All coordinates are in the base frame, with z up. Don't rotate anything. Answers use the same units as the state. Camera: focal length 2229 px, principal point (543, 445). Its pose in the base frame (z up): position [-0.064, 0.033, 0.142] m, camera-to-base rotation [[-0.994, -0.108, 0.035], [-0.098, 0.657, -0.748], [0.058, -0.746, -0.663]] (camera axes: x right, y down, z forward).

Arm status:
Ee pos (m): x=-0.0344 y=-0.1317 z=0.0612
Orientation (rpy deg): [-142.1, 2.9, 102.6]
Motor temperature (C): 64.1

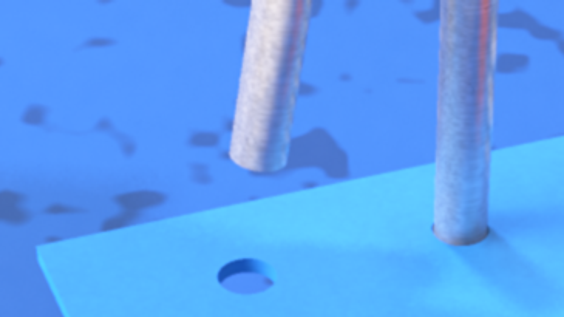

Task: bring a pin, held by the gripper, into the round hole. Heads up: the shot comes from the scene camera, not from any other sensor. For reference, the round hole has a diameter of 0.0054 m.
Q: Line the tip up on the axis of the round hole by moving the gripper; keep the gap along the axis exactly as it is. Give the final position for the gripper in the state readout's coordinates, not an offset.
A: x=-0.0336 y=-0.1291 z=0.0612
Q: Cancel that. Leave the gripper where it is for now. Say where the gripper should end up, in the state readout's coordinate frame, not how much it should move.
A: x=-0.0344 y=-0.1317 z=0.0612
